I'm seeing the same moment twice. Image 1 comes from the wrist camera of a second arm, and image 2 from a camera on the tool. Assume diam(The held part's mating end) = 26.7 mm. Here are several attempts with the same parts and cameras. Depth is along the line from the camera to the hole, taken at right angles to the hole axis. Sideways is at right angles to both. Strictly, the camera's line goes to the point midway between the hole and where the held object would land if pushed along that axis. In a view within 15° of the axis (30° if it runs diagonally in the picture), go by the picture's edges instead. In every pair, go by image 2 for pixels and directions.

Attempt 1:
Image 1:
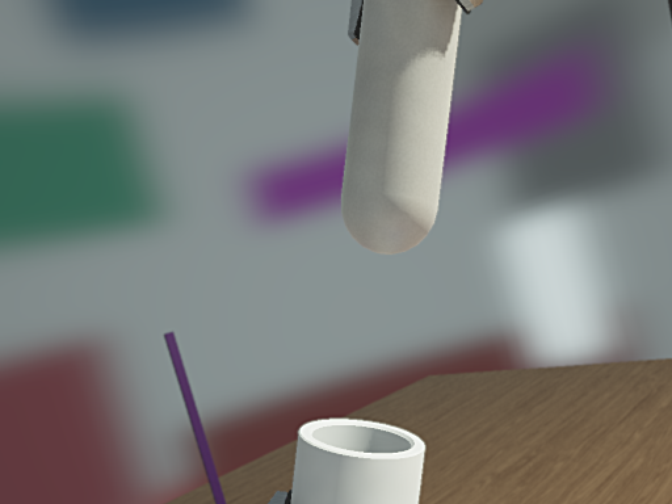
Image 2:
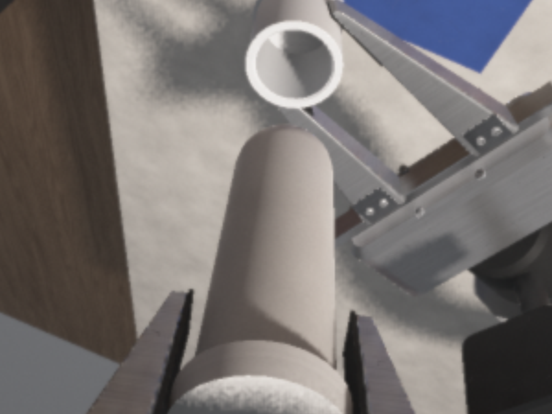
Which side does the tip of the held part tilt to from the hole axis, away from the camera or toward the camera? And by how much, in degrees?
0 deg
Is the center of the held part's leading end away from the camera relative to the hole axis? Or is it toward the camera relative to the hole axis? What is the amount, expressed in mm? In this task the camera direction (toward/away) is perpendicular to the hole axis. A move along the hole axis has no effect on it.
0.0 mm
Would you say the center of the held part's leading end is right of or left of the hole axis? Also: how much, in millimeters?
0.0 mm
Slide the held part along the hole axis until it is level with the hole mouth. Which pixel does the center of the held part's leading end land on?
x=293, y=66
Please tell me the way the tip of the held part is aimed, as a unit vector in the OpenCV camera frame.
[0.05, -0.43, 0.90]

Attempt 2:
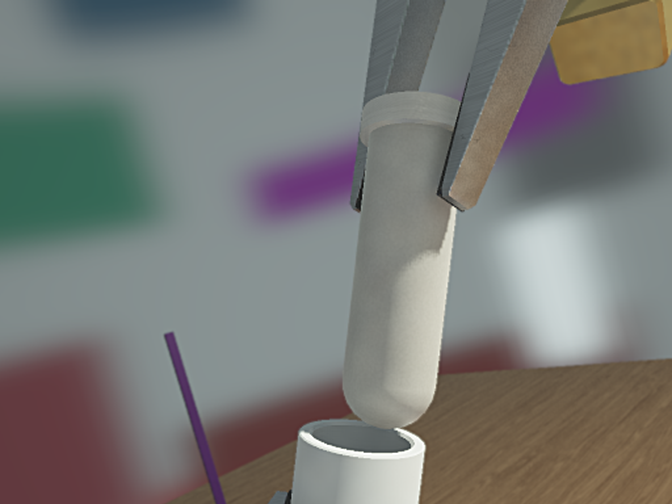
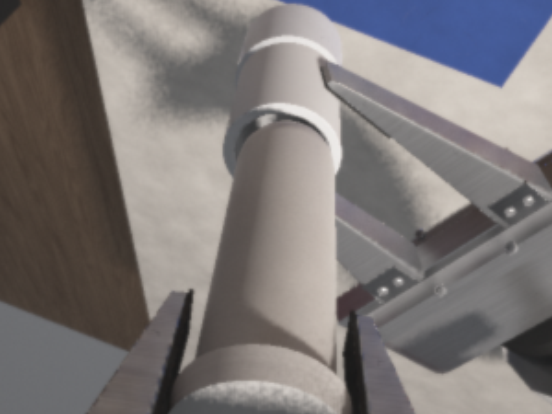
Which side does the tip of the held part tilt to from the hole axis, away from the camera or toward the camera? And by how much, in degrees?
0 deg
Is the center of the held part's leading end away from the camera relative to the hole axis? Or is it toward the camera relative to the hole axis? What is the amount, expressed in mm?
Toward, 6.5 mm
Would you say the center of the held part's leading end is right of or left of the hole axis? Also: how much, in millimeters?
Right, 1.6 mm
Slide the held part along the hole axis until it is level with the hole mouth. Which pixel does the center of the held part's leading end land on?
x=288, y=137
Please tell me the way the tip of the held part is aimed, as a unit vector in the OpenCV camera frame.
[0.06, -0.45, 0.89]

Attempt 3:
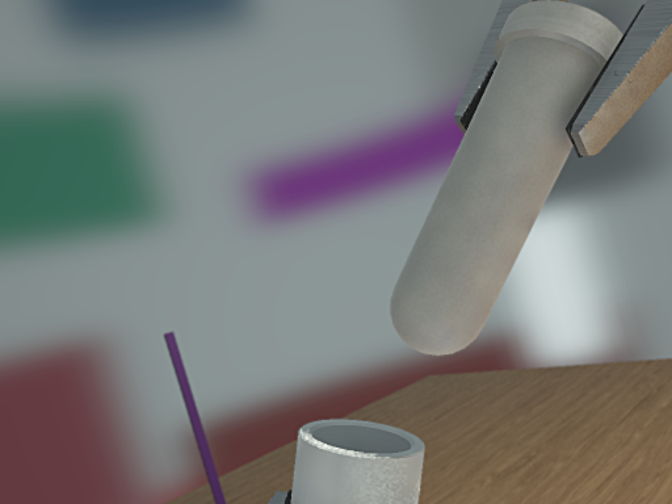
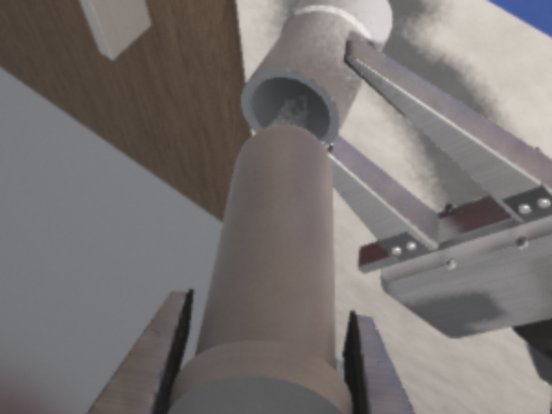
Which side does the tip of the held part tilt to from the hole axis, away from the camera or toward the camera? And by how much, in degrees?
Away, 14 deg
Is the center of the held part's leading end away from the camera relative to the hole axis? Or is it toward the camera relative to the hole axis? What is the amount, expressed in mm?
Toward, 12.1 mm
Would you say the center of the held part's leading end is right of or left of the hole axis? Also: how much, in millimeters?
Right, 4.2 mm
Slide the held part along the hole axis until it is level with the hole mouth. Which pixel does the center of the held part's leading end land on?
x=314, y=96
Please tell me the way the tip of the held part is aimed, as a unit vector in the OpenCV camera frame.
[0.05, -0.43, 0.90]

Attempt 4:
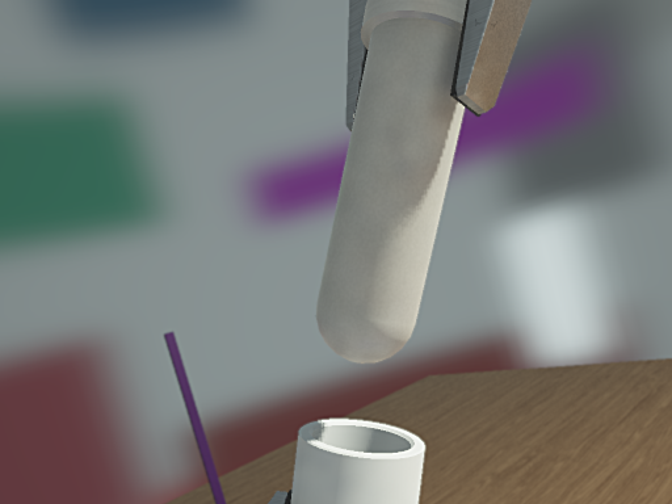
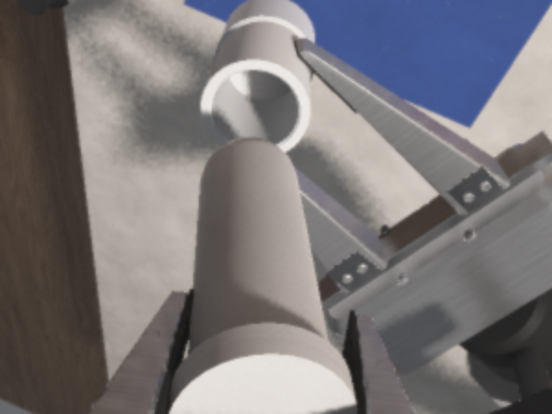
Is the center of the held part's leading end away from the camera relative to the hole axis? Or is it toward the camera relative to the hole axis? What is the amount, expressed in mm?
Away, 5.9 mm
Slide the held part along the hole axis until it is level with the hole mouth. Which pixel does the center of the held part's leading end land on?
x=254, y=128
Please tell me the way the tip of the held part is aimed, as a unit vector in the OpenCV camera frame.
[-0.09, -0.35, 0.93]
